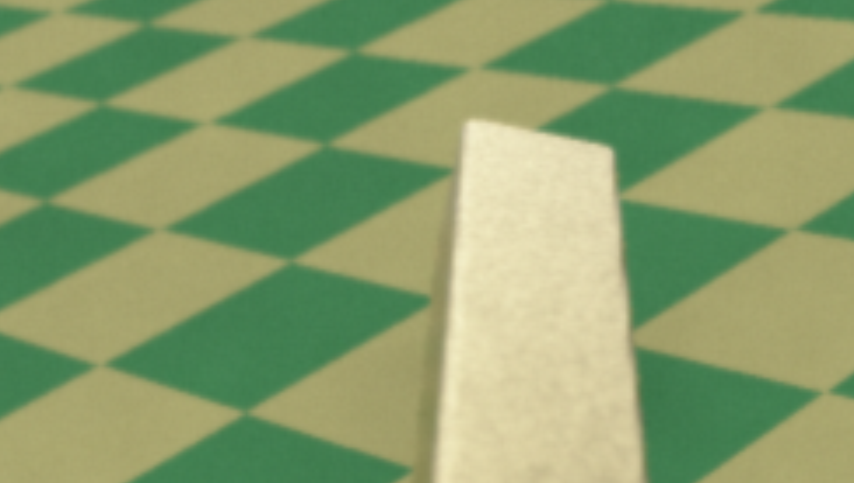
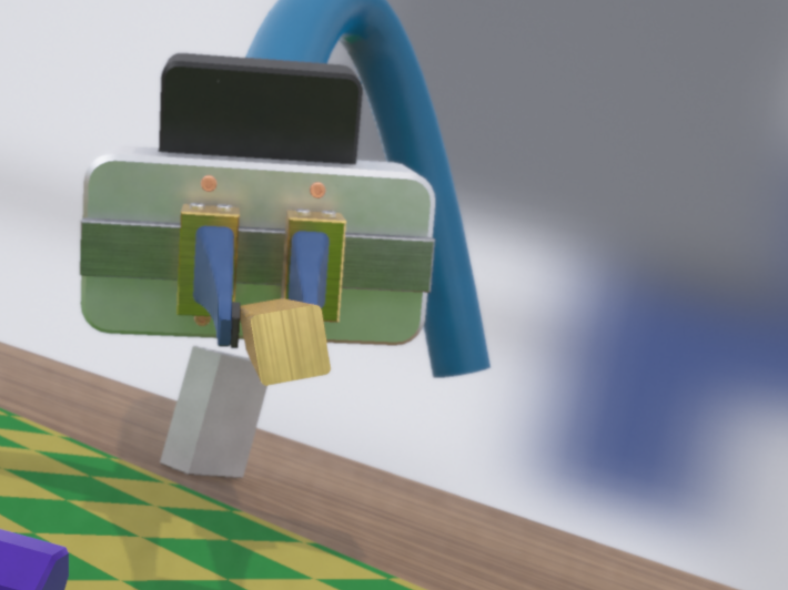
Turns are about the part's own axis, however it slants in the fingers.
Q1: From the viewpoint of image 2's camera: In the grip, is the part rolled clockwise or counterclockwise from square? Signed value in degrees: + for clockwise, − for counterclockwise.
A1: -12

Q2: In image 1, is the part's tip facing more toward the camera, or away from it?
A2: away
